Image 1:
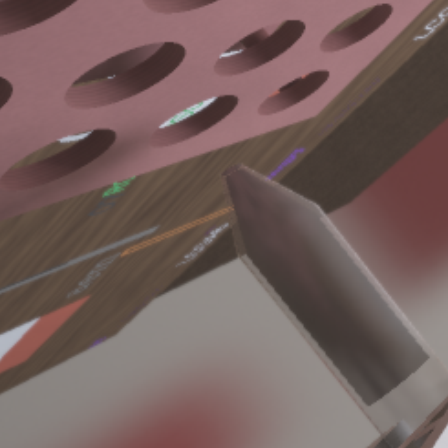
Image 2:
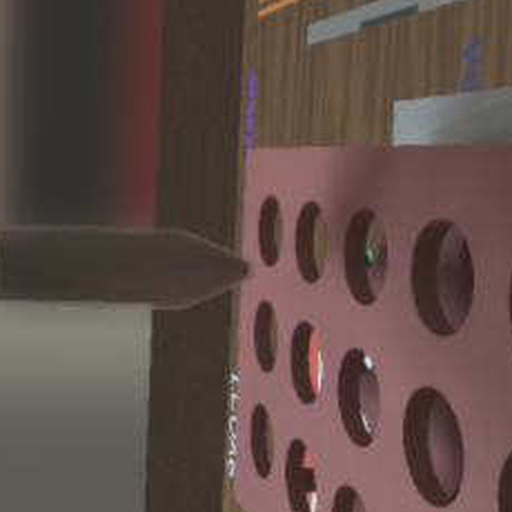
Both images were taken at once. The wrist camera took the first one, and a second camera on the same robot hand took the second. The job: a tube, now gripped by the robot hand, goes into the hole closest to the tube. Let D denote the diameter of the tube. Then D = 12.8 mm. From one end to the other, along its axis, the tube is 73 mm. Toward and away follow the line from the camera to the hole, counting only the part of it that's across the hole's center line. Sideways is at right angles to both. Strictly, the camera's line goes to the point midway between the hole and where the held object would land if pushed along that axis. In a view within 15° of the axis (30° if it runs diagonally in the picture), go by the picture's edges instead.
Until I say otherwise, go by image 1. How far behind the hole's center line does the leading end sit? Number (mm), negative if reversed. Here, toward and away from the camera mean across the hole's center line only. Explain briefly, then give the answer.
Image 1: leading end at (231, 169), hole at (195, 121)
Image 2: leading end at (251, 269), hole at (310, 241)
Let g be the gap along the axis, d the offset away from image 1's camera, and s the offset to the right in image 1
s ≈ -0.3 mm
In image 1 it looks 8.7 mm out along the axis: 0.95 g + 0.3 d = 8.7
In image 2 it looks 4.7 mm across the axis (down is positive): -0.83 d + 0.56 s = 4.7
Solving: g = 11.0 mm, d = -5.9 mm
Final answer: -5.9
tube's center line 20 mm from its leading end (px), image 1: (313, 273)
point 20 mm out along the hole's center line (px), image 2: (189, 239)
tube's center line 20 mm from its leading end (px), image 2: (126, 267)
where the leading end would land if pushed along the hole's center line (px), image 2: (318, 271)
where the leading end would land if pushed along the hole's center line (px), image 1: (185, 112)
